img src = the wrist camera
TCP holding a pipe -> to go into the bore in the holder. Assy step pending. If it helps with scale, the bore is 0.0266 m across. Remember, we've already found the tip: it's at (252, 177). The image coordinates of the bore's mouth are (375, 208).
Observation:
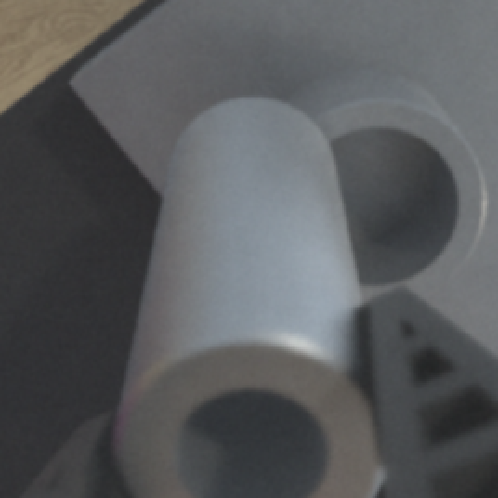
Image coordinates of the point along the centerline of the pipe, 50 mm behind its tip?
(251, 326)
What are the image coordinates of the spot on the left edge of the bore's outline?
(293, 224)
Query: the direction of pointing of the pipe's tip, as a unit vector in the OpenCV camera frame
[0.00, -0.41, 0.91]
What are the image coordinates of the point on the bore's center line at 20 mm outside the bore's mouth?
(390, 250)
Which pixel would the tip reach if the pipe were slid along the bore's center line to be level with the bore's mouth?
(252, 174)
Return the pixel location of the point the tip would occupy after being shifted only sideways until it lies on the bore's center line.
(377, 212)
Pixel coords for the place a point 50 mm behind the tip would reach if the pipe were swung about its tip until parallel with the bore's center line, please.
(252, 295)
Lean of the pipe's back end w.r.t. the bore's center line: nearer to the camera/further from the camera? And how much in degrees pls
further, 4°
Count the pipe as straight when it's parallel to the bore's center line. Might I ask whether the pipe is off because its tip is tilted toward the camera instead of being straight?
Yes
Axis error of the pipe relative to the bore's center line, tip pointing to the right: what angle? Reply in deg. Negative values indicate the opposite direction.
1
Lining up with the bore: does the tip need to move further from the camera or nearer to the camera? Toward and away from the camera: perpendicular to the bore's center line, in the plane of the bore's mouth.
further
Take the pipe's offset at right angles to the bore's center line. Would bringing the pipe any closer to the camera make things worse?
Yes
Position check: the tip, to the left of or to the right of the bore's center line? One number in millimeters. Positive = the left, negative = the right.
18
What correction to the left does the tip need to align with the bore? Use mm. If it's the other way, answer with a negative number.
-18
